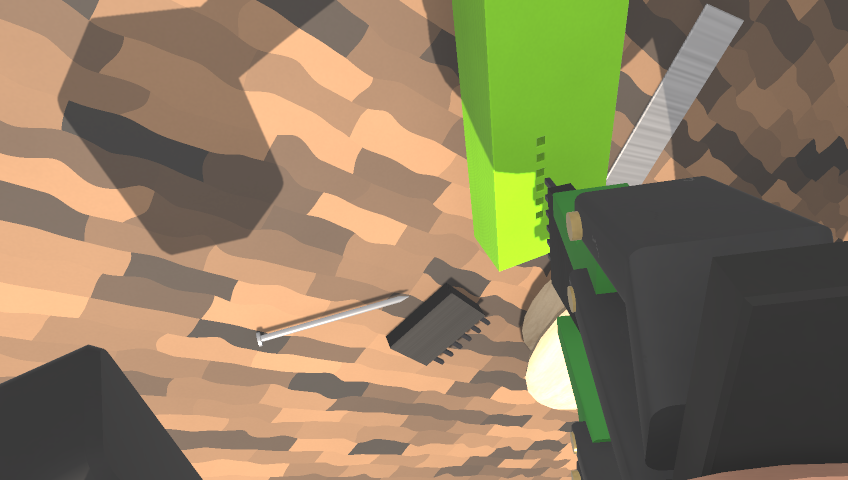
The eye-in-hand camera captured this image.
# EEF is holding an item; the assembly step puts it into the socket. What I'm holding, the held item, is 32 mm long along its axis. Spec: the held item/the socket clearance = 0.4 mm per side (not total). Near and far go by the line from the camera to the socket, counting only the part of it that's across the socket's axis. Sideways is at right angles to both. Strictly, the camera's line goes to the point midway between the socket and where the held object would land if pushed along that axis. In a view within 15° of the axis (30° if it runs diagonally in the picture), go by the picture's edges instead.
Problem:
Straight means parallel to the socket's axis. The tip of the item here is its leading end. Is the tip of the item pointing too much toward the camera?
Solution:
No
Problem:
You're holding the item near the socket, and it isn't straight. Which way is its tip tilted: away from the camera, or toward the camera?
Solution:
away
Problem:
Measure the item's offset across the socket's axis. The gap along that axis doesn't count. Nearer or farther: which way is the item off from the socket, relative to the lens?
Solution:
Farther
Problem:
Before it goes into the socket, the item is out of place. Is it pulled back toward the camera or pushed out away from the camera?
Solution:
Pushed out
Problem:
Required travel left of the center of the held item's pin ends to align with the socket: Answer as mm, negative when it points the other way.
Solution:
-5.9
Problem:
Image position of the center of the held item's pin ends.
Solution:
(548, 219)
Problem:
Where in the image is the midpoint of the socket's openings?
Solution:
(540, 180)
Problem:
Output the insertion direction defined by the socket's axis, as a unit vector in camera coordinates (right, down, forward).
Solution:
[-0.34, -0.59, 0.73]
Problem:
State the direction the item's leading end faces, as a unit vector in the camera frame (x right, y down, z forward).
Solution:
[-0.14, -0.53, 0.83]
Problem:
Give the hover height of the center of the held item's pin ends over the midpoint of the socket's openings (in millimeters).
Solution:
5.6 mm
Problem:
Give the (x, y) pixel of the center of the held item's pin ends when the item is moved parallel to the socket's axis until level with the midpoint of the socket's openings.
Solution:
(538, 208)
